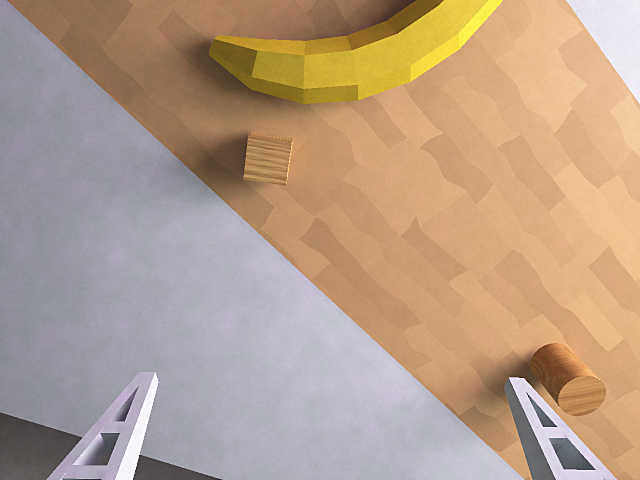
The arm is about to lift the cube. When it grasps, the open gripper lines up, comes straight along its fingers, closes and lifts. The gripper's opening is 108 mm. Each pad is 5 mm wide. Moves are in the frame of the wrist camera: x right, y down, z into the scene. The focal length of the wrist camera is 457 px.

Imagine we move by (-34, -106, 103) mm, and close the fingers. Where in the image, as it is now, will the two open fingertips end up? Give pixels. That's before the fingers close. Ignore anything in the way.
(161, 118) and (364, 124)

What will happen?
The fingers miss it, and close on air.
